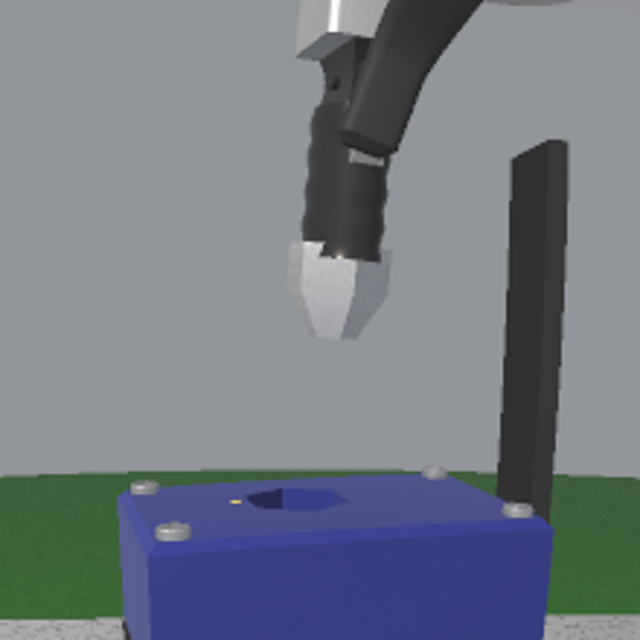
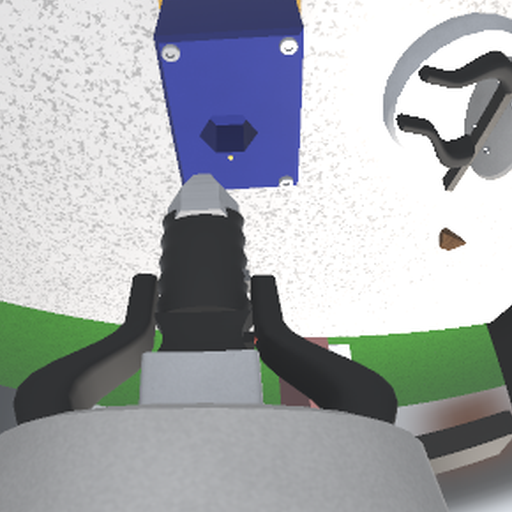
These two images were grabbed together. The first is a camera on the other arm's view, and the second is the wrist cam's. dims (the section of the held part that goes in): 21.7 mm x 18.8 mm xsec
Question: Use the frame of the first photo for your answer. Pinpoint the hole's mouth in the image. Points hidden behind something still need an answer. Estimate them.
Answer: (296, 499)

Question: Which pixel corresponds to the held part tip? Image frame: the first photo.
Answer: (332, 337)

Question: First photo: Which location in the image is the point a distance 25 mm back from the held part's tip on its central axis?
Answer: (342, 221)

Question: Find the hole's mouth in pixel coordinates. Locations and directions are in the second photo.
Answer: (228, 134)

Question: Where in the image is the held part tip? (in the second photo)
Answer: (203, 183)

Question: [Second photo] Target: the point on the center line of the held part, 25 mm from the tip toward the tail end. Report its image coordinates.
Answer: (203, 245)

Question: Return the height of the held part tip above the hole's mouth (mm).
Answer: 33.1 mm

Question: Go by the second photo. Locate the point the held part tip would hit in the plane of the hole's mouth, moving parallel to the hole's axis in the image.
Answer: (206, 116)

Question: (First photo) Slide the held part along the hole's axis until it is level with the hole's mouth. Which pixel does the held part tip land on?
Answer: (330, 489)

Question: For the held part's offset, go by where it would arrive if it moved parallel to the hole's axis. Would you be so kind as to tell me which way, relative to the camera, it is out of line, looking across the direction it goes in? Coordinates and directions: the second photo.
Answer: Toward the camera

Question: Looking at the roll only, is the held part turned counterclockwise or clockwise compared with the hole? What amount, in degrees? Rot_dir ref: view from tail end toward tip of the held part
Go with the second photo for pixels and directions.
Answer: clockwise, 1°

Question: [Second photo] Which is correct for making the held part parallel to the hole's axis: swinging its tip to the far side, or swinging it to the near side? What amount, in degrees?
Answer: near side, 4°

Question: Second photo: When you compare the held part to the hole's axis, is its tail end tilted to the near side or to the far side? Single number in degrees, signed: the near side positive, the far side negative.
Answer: 4

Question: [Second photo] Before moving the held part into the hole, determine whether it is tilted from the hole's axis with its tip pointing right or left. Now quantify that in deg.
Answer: left, 1°

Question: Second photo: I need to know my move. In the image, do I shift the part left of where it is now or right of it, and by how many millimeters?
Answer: Right of it, 8.6 mm

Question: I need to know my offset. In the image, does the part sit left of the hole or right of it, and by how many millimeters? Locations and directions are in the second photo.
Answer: Left of it, 8.6 mm

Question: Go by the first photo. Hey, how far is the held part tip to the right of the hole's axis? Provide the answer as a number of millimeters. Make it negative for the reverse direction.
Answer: 7.1

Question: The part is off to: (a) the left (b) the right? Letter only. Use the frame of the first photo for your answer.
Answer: b
